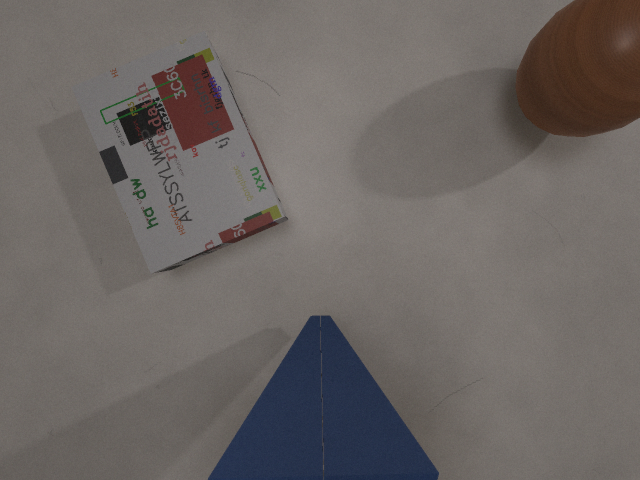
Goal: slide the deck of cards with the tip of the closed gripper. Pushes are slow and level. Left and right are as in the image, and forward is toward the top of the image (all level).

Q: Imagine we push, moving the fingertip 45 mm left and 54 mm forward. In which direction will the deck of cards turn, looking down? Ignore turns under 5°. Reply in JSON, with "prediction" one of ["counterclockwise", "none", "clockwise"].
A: {"prediction": "none"}
